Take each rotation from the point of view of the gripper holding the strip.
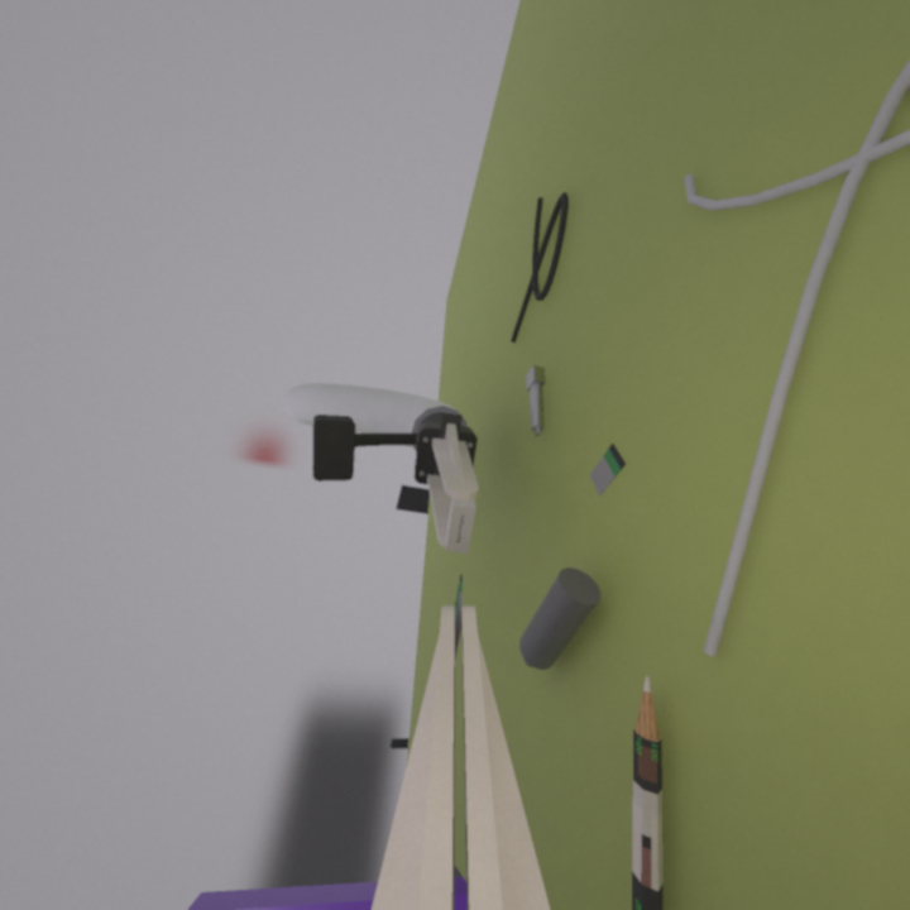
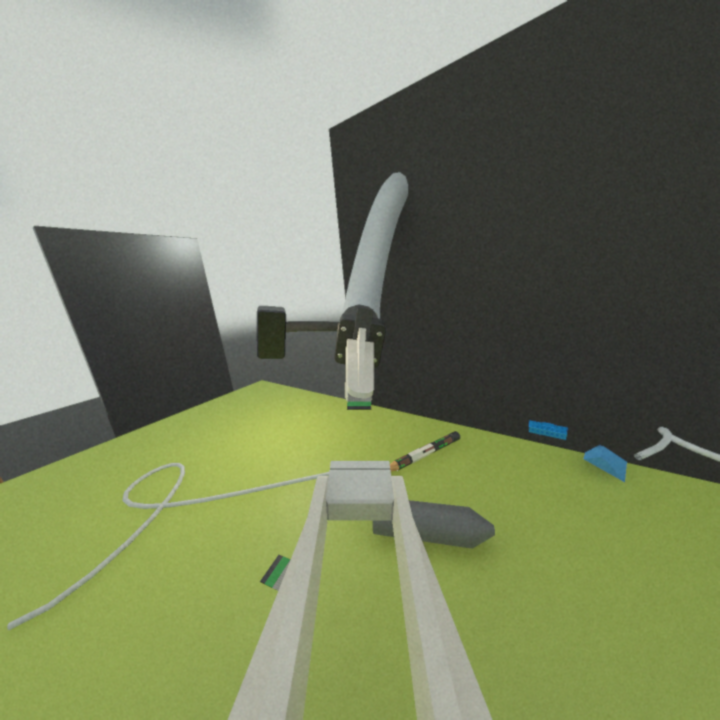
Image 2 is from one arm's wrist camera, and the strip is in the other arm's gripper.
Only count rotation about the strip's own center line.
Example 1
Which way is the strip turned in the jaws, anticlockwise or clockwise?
Clockwise
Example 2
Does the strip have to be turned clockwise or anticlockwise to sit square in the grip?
Anticlockwise
